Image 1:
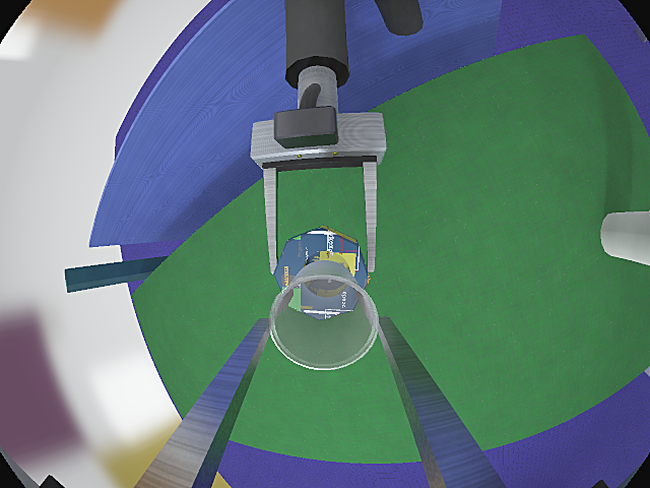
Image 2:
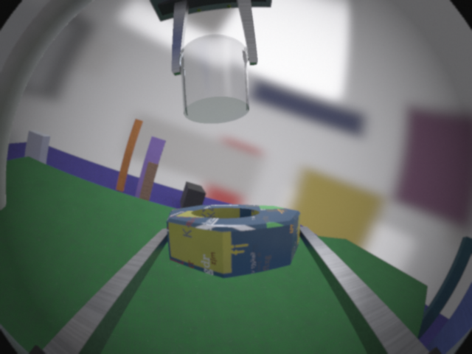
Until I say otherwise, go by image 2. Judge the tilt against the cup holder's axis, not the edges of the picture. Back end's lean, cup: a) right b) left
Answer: b
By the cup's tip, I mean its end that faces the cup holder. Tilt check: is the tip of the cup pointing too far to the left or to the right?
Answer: right
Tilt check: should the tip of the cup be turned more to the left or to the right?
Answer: left
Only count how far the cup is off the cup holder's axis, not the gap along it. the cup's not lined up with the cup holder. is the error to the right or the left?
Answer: to the left
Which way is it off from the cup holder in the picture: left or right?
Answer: Left
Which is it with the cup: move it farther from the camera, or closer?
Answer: Move it farther from the camera, 8.0 mm.
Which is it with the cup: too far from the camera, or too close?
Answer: Too close to the camera, 8.0 mm.
